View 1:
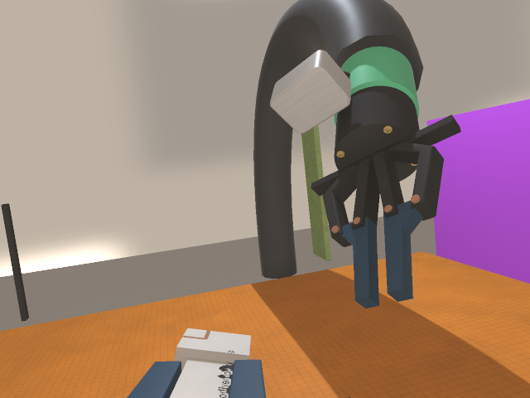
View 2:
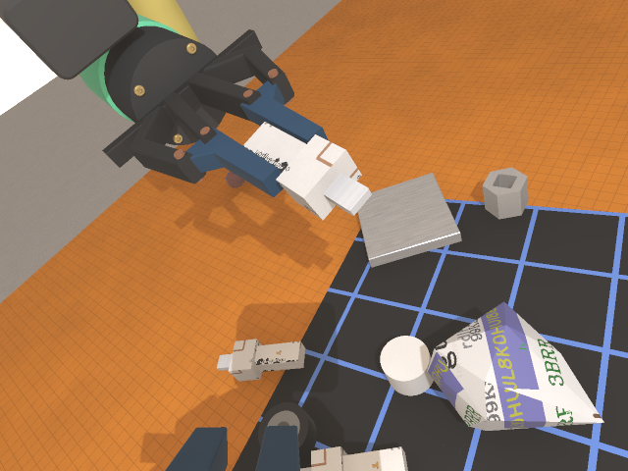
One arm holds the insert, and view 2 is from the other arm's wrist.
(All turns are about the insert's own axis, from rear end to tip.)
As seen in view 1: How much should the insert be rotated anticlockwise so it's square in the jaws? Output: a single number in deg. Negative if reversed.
8

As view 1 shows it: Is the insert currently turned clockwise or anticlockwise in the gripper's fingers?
Clockwise

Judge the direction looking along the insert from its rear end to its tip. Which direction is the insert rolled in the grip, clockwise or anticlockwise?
Clockwise

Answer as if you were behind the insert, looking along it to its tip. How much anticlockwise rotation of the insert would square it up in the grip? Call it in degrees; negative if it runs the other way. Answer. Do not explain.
8

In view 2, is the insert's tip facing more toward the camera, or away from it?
Toward
